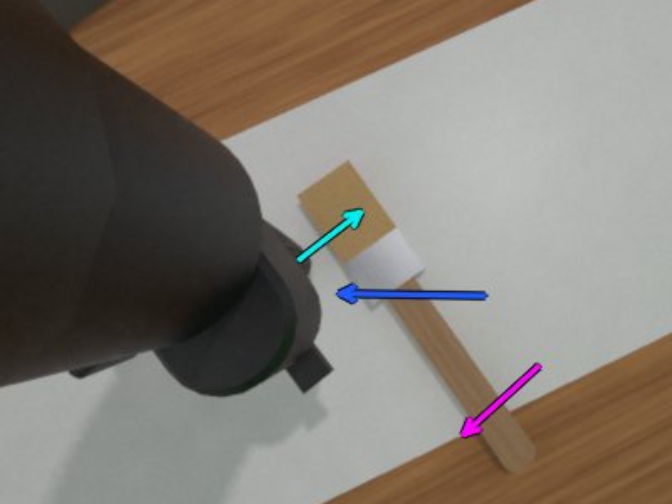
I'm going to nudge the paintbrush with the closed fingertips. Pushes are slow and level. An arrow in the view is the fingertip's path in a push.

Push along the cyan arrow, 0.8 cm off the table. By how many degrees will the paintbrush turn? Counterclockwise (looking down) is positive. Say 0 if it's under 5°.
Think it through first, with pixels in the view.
The push goes from (299, 259) to (360, 212).
In the view, it goes mostly right.
The center of mass is at (407, 297).
The push's line passes above the center of mass.
Pushing right, above the center of mass, turns it clockwise.
Answer: -15
